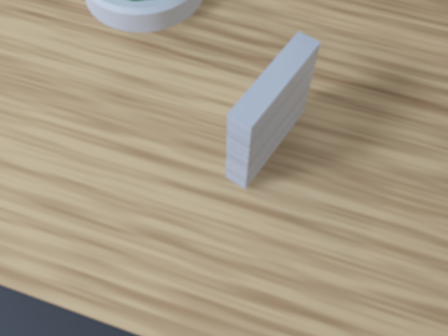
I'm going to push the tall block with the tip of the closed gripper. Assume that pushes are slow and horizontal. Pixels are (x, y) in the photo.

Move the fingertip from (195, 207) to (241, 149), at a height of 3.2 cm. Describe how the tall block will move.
It slides along with almost no turn.
